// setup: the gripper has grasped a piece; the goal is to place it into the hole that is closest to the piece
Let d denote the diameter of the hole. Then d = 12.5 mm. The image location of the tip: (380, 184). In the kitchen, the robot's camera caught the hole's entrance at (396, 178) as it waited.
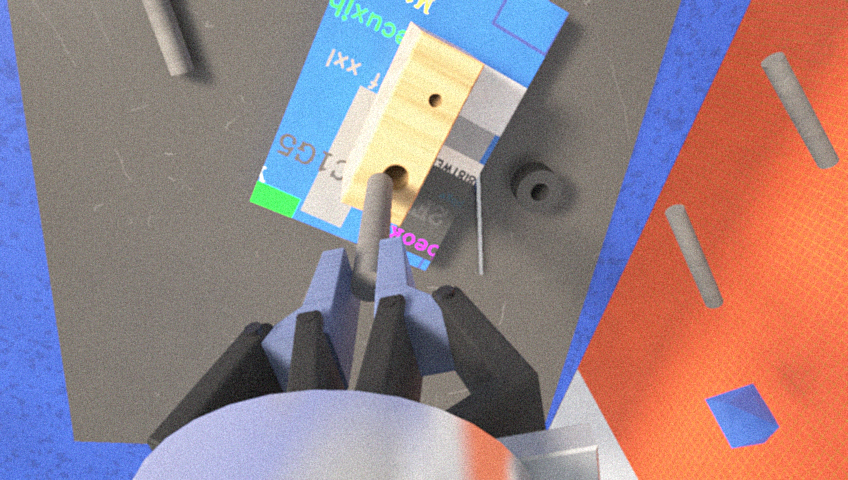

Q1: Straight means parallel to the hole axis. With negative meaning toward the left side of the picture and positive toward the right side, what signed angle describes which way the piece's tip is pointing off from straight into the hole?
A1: +5°

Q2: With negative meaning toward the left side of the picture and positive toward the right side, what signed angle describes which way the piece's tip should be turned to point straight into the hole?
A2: -5°

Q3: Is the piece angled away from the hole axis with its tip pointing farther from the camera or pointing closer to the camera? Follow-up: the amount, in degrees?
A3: 3° closer

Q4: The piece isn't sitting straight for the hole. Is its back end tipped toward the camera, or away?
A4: Away

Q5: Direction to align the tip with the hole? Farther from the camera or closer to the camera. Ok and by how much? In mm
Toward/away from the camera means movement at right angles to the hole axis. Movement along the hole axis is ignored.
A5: 0 mm

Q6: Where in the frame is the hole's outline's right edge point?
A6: (409, 176)

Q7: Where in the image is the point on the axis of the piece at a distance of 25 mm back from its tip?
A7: (377, 208)

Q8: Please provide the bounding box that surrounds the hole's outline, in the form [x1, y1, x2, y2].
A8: [382, 165, 409, 191]

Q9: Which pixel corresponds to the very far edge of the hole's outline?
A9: (397, 191)

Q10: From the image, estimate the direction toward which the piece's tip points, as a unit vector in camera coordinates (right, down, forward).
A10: [-0.03, -0.48, 0.87]

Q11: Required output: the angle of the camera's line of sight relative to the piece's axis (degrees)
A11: 23

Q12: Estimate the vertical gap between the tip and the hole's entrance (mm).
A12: 4

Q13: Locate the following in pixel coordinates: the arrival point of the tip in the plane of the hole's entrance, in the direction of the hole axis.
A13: (379, 181)

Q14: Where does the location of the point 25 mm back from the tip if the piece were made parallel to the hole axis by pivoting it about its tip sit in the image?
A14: (381, 205)
